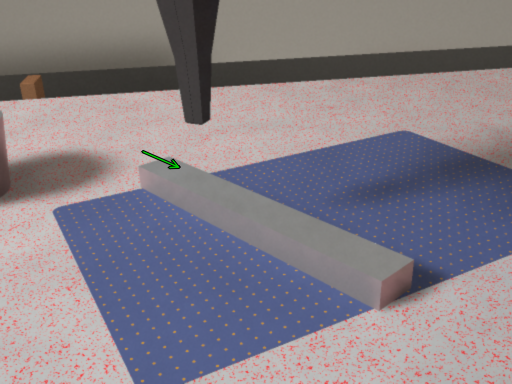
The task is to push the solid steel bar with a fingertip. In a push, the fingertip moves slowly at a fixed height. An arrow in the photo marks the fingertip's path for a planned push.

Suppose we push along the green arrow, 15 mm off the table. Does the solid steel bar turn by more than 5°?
No.
